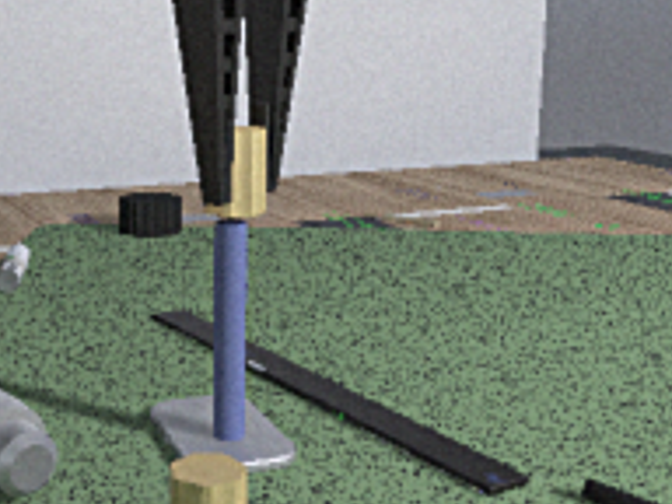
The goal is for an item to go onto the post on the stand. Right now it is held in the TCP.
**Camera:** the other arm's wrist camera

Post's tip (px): (230, 221)
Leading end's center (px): (234, 212)
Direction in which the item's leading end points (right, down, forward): [0.00, 0.98, 0.17]
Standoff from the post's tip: 2.4 mm
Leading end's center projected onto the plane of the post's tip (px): (234, 220)
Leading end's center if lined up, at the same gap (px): (230, 213)
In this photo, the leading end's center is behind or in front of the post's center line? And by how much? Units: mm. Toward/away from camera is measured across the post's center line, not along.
Unclear from this view: probably between 13.0 mm in front and 6.0 mm behind. I'd look again from closer, or from another side.
